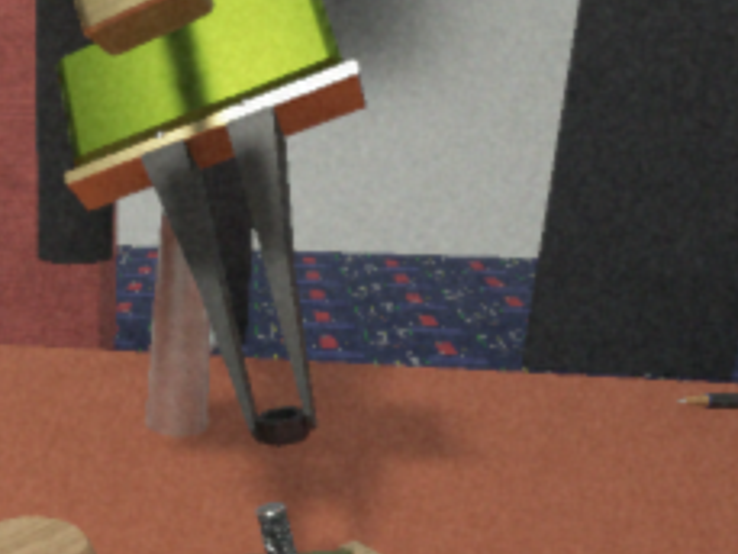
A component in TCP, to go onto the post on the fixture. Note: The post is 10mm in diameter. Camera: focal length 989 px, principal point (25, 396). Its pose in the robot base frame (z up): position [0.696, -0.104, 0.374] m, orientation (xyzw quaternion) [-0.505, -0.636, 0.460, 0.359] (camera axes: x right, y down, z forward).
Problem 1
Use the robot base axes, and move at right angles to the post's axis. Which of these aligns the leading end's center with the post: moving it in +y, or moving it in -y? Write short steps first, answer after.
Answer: Move right ≈ -10.5 mm, along [-0.09, 0.95, 0.29]
Move away from the camera ≈ -30.5 mm, along [-0.99, -0.06, -0.10]
y: -10.5 × 0.95 + -30.5 × -0.06 = -8.1 mm
=> -y
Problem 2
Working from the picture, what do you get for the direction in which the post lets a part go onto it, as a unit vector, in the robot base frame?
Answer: [0.08, 0.30, -0.95]
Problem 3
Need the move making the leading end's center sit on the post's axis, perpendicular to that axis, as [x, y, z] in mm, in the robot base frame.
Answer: [31.3, -8.1, 0.0]
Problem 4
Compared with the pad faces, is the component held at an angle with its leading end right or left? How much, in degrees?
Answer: Can't tell exactly from this view: probably between 22° left and 9° right. A closer look or another angle would help.
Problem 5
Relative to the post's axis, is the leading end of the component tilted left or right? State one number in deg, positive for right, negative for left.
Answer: -4
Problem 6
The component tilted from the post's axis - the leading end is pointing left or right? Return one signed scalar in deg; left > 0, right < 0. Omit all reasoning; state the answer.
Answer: +4
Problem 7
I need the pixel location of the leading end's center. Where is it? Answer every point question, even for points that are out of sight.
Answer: (285, 437)
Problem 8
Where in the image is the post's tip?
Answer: (269, 507)
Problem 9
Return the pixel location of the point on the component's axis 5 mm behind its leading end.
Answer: (282, 424)
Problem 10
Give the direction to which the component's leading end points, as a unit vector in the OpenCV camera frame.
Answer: [0.23, 0.93, 0.27]
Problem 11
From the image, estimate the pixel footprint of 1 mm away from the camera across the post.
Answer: 1.0
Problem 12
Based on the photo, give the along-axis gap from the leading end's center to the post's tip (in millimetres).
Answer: 13.2
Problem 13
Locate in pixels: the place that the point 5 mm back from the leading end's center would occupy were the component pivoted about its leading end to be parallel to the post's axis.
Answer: (281, 423)
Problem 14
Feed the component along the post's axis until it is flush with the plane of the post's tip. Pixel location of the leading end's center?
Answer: (293, 472)
